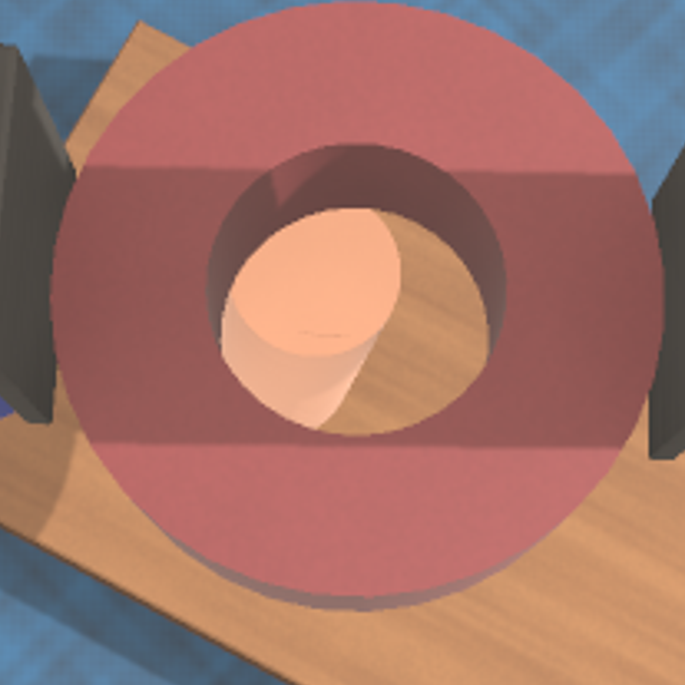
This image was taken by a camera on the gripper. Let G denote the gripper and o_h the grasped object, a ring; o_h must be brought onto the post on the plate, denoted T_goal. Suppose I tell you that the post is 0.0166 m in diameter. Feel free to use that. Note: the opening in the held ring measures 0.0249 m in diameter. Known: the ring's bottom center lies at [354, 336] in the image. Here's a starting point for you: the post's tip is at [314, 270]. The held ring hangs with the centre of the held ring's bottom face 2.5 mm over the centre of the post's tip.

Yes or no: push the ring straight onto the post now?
No. Swing the ring's back end 5° right, pivoting on its bottom. Move the ring 3.5 mm left and 6.8 mm up in the image. Then slide it straight on.

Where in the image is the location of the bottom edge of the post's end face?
[314, 356]

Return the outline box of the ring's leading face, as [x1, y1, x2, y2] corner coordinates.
[85, 81, 626, 610]

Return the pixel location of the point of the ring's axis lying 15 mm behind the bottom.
[355, 297]

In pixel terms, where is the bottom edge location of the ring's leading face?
[356, 611]

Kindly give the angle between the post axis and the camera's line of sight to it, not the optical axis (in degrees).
15°

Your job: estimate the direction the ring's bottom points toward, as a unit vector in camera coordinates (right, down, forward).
[0.03, 0.24, 0.97]

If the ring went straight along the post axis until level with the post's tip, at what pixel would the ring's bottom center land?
[351, 341]
